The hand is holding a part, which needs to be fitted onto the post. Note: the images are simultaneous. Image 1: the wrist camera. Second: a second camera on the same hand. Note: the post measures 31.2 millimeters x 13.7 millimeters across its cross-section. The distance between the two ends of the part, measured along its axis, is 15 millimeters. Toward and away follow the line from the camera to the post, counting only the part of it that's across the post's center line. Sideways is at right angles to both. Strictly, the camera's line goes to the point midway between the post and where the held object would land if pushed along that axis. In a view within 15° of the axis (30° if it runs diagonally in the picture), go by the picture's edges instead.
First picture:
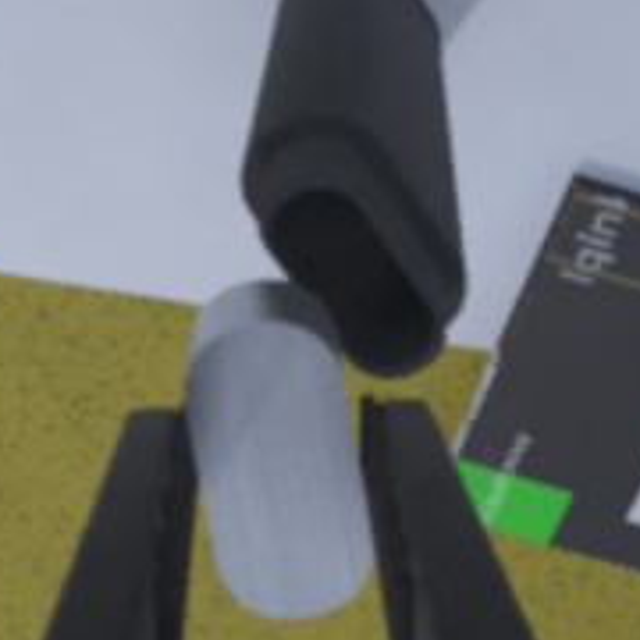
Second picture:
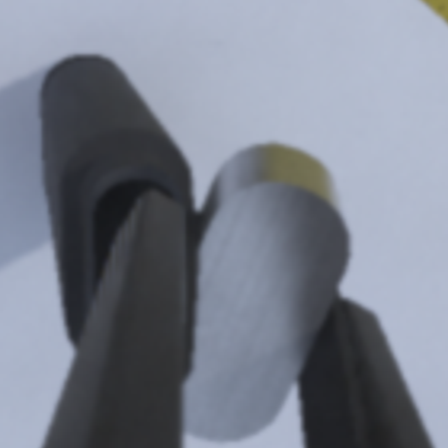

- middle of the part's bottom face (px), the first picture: (278, 417)
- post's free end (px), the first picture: (353, 280)
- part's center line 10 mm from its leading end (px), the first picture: (279, 454)
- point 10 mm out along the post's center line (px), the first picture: (351, 323)
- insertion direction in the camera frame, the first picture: [0.06, -0.42, 0.91]
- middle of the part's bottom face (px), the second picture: (246, 264)
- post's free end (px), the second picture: (137, 275)
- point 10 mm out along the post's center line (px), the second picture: (145, 297)
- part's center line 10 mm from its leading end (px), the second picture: (247, 298)
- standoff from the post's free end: 13.9 mm
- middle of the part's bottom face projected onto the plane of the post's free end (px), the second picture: (227, 236)
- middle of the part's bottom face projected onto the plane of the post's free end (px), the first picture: (285, 353)
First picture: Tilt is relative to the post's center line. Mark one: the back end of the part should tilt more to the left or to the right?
left
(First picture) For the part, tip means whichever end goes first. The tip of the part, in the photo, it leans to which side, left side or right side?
left
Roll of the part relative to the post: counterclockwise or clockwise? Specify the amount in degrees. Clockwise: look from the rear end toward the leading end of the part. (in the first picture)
clockwise, 23°
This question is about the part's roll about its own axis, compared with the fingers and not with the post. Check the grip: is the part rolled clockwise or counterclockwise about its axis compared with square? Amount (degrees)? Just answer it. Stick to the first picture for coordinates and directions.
counterclockwise, 8°
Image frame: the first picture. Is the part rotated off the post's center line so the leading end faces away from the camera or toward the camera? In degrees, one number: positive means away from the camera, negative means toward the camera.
12
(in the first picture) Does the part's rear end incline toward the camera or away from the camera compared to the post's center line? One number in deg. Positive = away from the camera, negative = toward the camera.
-12
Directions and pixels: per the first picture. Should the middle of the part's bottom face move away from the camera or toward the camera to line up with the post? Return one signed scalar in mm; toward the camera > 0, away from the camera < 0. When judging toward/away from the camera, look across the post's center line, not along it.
11.4
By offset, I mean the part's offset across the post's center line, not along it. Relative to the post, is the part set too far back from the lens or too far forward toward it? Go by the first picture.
Too far back from the lens, 11.4 mm.
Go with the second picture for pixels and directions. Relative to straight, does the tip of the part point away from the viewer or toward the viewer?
toward
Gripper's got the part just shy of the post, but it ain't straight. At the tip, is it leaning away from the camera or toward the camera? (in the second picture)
Toward
